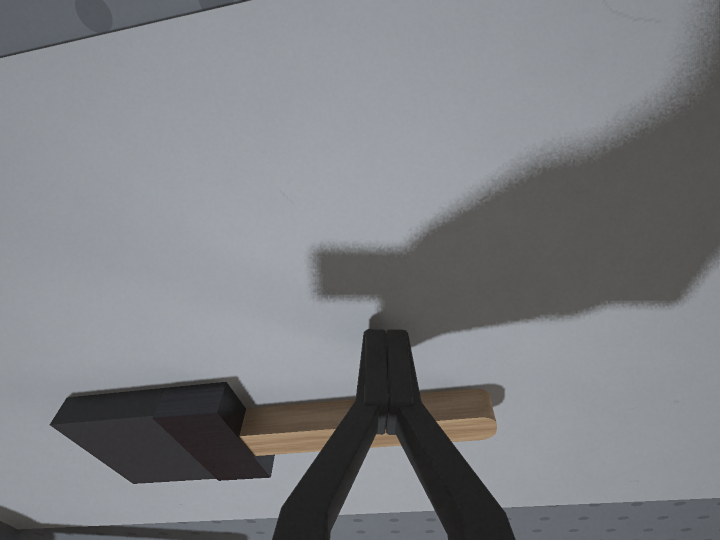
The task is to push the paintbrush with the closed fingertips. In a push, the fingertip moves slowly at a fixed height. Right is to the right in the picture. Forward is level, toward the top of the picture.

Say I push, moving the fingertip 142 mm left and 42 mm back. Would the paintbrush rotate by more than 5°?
No
